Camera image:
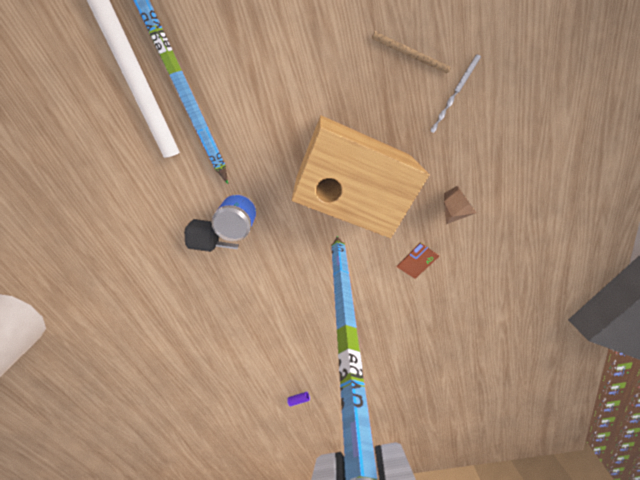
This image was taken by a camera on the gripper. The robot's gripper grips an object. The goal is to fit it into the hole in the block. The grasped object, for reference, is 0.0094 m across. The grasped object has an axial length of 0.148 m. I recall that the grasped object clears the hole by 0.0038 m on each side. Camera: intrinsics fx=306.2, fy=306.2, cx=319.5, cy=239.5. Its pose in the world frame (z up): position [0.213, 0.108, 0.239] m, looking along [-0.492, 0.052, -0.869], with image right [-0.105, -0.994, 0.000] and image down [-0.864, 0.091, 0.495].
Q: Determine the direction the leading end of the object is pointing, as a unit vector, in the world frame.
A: [0.00, 0.00, -1.00]

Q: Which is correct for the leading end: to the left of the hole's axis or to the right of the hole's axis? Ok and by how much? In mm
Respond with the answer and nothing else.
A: Right, 2.8 mm

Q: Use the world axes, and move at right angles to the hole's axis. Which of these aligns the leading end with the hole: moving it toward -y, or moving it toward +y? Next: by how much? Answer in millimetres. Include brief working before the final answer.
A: Move to the right ≈ -2.8 mm, along [0.00, -1.00, 0.00]
Move further from the camera ≈ -24.9 mm, along [-1.00, 0.00, 0.00]
y: -2.8 × -1.0 + -24.9 × 0.0 = 2.8 mm
Answer: +y, 2.8 mm

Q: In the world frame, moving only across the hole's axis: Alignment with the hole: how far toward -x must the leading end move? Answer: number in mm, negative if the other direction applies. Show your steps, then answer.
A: Move to the right ≈ -2.8 mm, along [0.00, -1.00, 0.00]
Move further from the camera ≈ -24.9 mm, along [-1.00, 0.00, 0.00]
x: -2.8 × 0.0 + -24.9 × -1.0 = 24.9 mm
Answer: -24.9

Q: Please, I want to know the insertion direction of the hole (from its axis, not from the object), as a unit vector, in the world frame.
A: [0.00, 0.00, -1.00]

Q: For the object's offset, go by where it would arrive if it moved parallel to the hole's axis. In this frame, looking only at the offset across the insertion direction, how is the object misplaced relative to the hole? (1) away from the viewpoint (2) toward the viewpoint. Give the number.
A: 1

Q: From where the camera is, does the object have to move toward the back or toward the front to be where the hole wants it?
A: front

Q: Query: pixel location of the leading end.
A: x=337, y=236

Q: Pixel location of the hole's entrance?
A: x=328, y=190

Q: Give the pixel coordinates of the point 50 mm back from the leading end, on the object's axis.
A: x=342, y=285

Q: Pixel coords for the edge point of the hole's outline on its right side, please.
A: x=341, y=189

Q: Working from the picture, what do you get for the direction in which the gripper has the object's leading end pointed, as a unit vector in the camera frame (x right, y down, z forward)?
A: [0.00, -0.49, 0.87]

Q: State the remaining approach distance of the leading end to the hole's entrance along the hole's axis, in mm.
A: 17.0 mm

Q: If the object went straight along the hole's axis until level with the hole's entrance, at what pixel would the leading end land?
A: x=336, y=224
